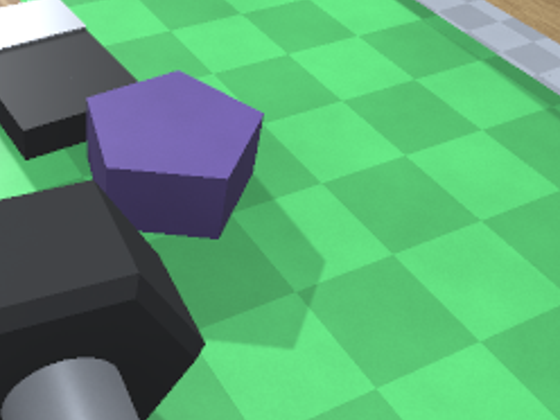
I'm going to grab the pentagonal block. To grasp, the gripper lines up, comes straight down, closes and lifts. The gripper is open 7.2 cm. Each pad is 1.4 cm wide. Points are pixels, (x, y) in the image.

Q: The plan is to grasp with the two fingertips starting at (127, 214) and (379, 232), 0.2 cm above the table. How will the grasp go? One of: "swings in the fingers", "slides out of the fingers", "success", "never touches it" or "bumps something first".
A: bumps something first
